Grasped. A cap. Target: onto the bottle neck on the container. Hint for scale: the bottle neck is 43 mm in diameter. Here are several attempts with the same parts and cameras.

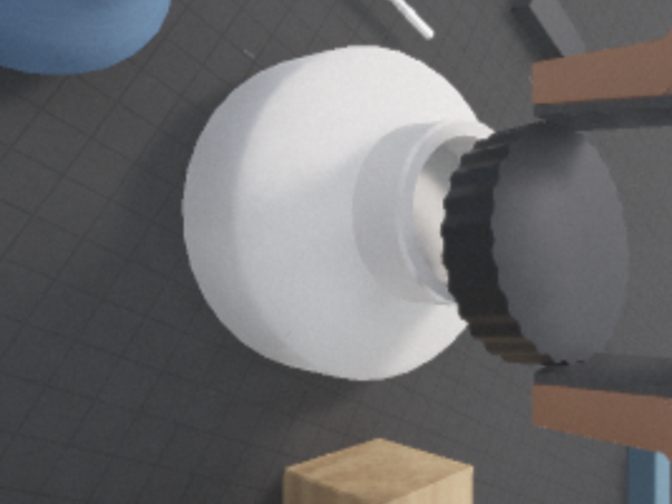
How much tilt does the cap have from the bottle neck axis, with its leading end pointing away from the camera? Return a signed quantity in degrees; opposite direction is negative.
0
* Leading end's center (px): (523, 246)

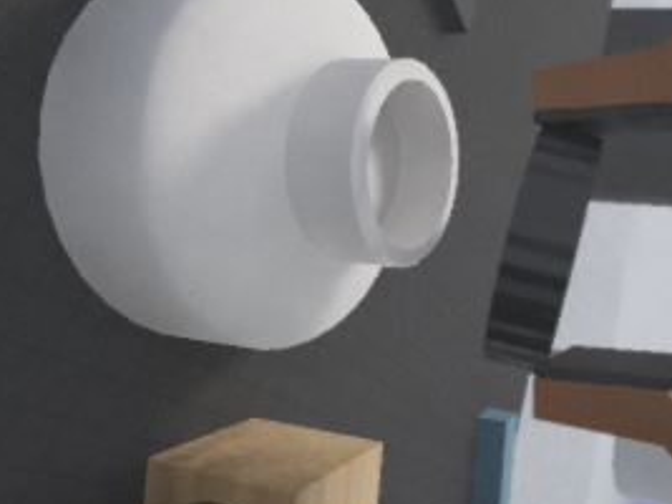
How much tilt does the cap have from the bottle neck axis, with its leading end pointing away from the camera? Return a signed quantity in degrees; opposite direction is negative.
-14
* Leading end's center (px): (516, 240)

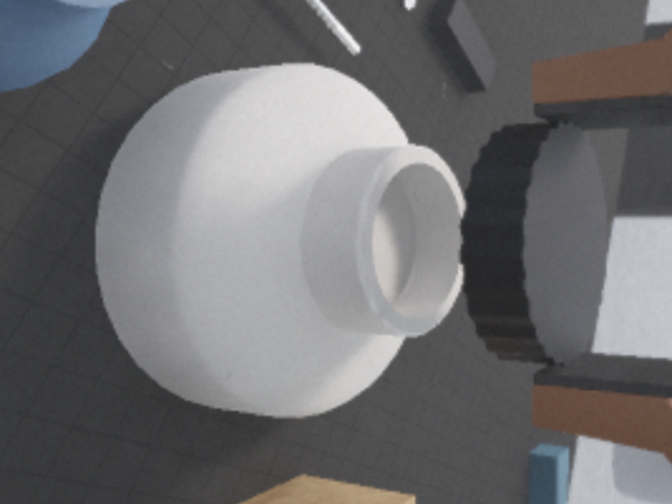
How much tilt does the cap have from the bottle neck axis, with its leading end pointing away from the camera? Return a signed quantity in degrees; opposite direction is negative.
0
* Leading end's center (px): (519, 242)

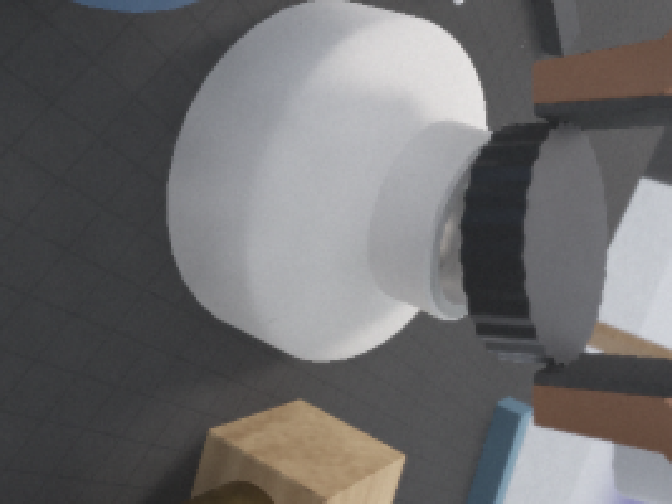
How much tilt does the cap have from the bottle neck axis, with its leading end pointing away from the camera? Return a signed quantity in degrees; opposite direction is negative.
4
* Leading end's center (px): (519, 242)

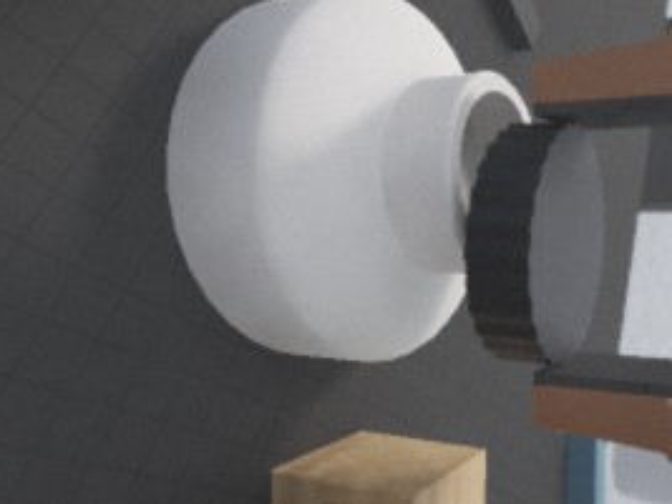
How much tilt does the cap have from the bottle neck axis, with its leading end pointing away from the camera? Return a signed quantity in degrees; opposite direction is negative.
-2
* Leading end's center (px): (518, 240)

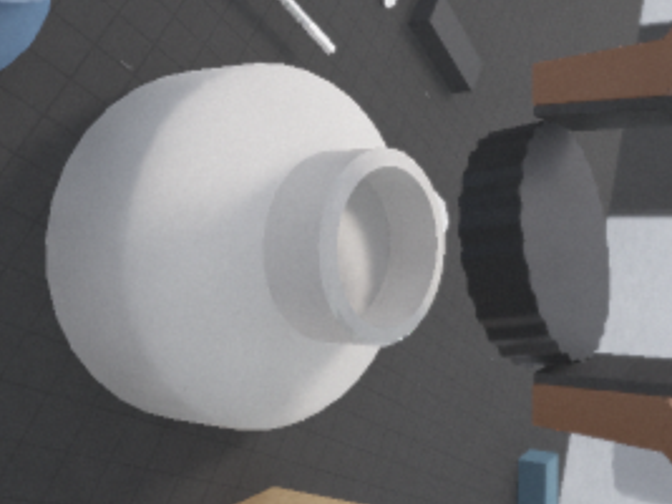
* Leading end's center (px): (519, 246)
